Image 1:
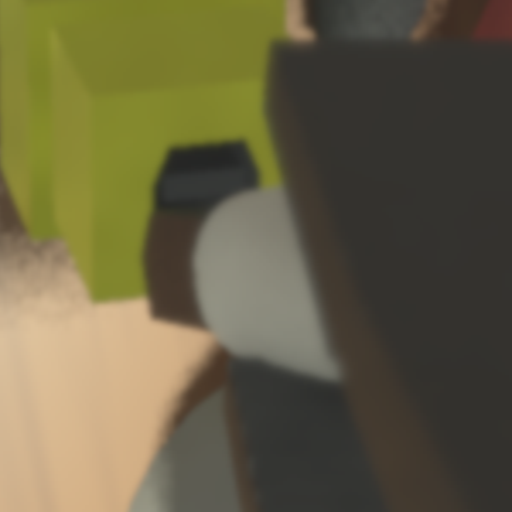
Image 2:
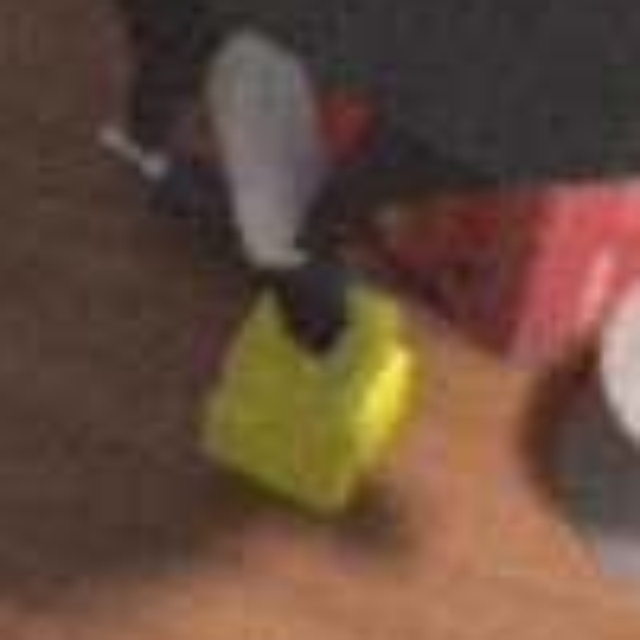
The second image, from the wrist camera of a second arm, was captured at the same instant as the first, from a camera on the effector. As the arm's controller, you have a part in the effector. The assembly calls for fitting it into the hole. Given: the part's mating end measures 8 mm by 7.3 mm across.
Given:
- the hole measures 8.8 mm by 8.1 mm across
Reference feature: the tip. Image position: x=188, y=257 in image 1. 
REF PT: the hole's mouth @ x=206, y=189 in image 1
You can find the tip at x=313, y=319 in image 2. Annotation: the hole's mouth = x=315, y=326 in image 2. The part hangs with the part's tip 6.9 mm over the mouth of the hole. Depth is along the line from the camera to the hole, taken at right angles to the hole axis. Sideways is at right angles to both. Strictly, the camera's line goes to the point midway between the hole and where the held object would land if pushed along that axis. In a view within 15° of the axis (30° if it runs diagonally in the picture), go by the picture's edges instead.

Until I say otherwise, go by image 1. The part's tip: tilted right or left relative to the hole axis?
left

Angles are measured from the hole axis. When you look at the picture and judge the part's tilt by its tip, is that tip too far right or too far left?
The tip is too far left.

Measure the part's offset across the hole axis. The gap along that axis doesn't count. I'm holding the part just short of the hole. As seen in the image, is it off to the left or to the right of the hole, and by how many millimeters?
To the left, 3.8 mm

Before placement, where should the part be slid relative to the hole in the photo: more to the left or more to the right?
It should be slid more to the right.

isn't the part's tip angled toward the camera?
no

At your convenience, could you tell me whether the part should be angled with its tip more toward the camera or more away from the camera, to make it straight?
Toward

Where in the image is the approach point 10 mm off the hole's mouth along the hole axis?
x=250, y=260

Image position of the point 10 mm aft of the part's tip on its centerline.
x=260, y=268

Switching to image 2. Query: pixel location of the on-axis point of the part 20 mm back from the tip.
x=282, y=190

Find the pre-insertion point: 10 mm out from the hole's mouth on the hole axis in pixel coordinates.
x=319, y=283

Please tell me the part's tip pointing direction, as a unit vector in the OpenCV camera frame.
[0.23, 0.80, 0.55]

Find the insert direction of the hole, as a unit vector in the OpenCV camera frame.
[-0.02, 0.50, 0.87]

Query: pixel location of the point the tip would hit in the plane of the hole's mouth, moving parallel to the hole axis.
x=310, y=348

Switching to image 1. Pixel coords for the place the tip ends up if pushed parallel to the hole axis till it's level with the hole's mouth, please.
x=161, y=209

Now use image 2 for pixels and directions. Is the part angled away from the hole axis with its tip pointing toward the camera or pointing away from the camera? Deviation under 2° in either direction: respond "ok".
toward

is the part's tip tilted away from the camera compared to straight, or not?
no
